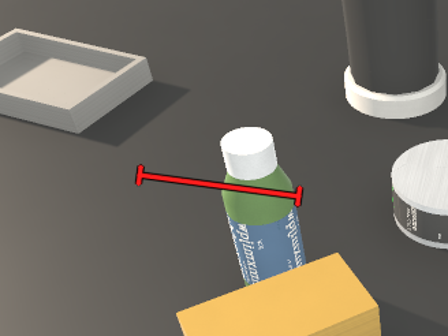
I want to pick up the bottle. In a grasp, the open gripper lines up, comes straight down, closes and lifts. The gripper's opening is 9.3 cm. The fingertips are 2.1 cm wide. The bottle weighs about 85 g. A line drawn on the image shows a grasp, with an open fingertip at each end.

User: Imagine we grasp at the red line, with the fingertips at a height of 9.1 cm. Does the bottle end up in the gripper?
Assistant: No
